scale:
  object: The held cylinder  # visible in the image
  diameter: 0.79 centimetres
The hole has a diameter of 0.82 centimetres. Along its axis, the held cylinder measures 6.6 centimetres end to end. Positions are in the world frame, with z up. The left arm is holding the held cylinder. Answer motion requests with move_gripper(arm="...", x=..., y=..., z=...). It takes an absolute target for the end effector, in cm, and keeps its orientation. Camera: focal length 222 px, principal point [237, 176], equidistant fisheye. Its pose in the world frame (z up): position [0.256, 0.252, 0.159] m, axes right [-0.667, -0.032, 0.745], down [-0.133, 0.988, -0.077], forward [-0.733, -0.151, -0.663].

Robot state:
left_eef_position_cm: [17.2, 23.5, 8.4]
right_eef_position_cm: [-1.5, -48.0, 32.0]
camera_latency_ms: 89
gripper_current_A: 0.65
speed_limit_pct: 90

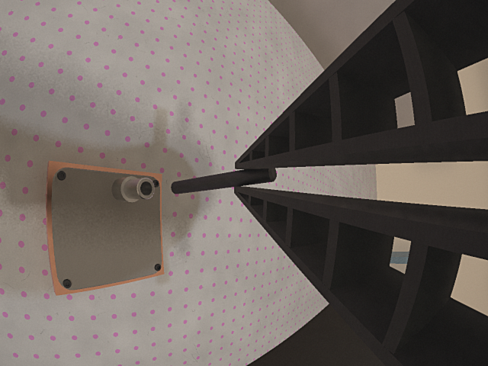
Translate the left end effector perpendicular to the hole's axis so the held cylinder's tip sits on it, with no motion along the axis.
move_gripper(arm="left", x=19.1, y=23.7, z=8.7)

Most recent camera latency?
89 ms

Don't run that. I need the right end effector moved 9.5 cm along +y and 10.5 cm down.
move_gripper(arm="right", x=-1.5, y=-38.5, z=21.5)
